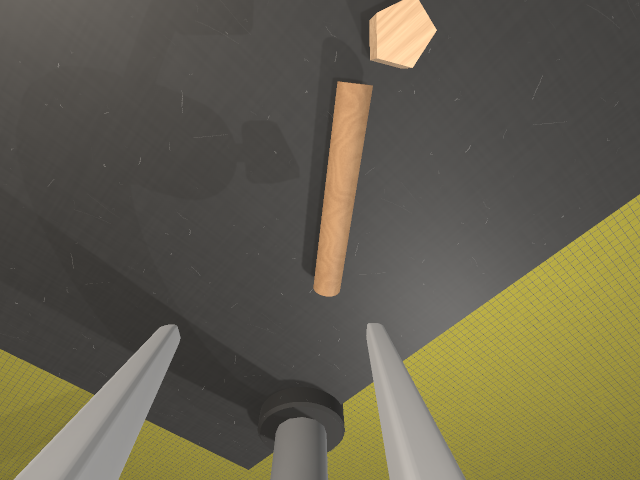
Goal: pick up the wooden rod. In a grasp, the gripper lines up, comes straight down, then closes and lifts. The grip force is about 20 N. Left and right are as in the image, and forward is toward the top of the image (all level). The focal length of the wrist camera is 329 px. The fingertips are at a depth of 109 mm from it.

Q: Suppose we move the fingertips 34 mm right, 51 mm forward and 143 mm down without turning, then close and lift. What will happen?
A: It's held firmly, and lifts cleanly.

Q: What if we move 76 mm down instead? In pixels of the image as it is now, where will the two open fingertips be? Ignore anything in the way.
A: (232, 233) and (347, 232)

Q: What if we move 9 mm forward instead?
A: (173, 310) and (368, 308)

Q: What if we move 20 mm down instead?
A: (198, 296) and (359, 294)

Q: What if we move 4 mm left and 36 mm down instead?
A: (199, 273) and (344, 272)
